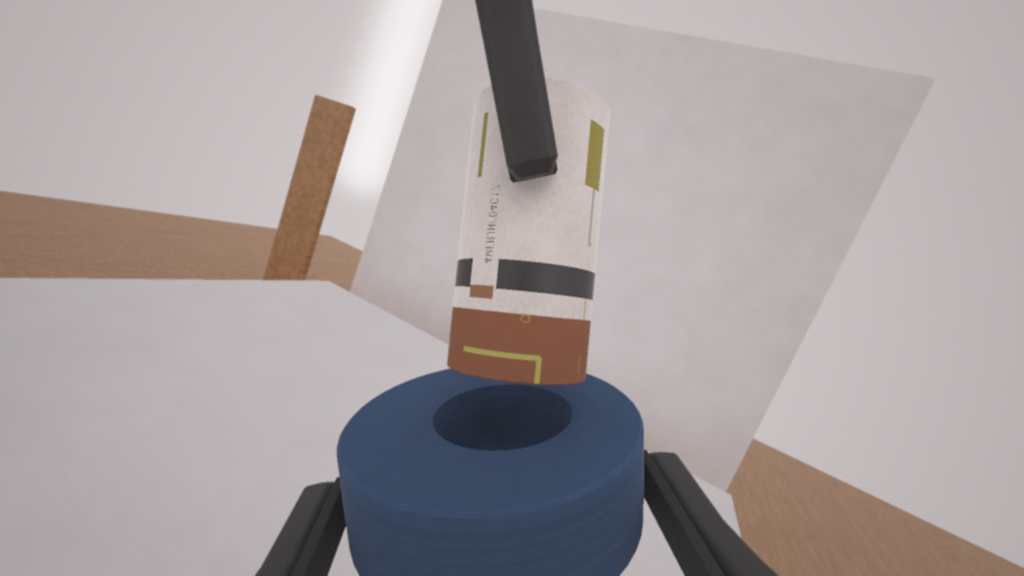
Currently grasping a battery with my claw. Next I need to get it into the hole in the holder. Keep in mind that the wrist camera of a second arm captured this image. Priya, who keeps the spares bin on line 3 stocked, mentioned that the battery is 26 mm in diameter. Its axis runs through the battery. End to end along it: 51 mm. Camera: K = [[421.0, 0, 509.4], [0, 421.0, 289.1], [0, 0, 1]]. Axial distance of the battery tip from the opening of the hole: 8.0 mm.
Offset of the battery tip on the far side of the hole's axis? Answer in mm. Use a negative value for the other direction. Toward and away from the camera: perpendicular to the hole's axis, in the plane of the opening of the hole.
-0.1
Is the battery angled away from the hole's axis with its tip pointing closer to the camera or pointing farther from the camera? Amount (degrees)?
12.5° closer
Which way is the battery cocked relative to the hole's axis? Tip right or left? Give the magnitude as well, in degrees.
9.0° left
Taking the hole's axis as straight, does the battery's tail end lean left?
no
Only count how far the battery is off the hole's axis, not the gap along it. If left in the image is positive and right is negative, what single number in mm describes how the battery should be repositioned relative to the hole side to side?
+2.9 mm
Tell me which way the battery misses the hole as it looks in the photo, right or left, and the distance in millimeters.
Right, 2.9 millimeters
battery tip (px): (515, 371)
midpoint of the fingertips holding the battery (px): (533, 184)
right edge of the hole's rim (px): (571, 408)
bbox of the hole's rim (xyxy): [432, 384, 572, 450]
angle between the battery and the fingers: 20.8°
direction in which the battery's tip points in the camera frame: [-0.10, 0.99, -0.04]
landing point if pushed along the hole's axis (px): (517, 411)
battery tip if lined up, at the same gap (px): (500, 372)
